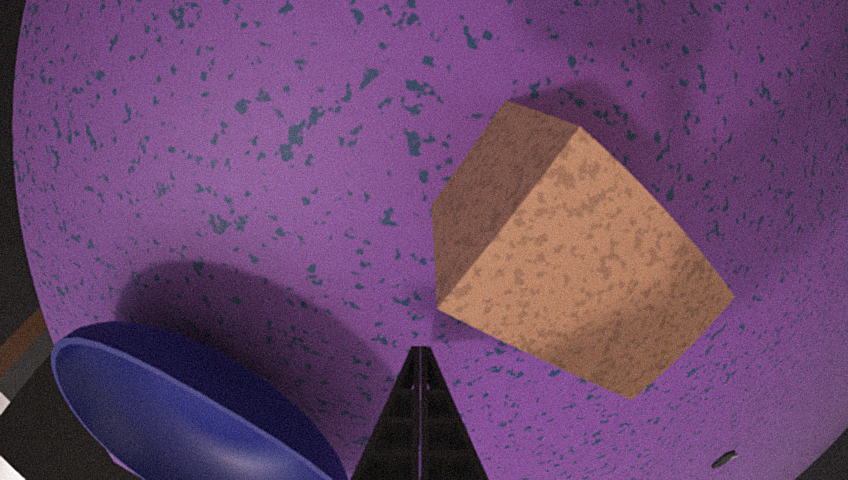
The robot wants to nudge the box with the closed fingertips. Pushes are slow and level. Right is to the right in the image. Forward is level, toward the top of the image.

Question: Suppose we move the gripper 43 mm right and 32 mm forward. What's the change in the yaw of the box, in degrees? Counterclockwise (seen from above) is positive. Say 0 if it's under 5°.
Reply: 31
